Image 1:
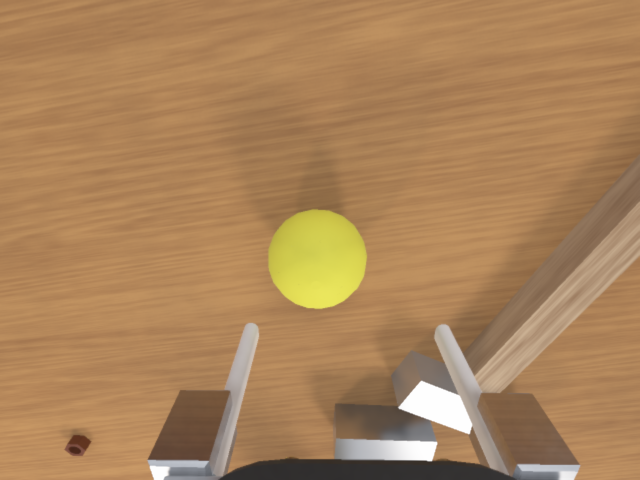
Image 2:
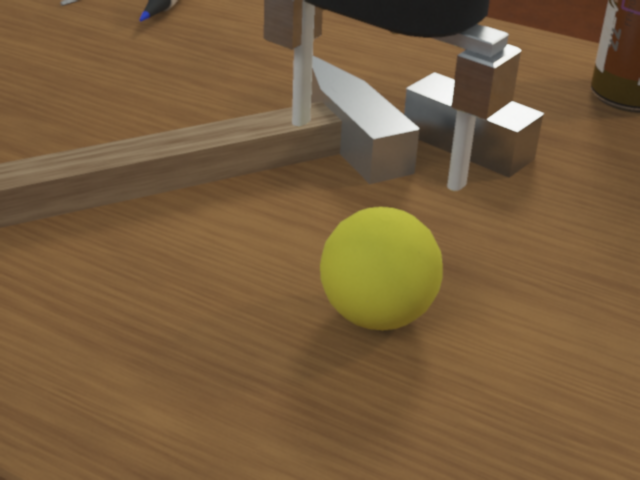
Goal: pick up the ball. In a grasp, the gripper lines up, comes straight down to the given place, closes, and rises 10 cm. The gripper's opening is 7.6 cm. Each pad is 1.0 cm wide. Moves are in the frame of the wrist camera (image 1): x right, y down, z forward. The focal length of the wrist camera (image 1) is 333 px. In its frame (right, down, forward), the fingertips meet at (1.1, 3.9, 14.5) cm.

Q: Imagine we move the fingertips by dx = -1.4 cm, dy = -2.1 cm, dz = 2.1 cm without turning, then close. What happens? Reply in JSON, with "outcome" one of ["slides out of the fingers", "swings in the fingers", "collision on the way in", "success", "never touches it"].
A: {"outcome": "slides out of the fingers"}
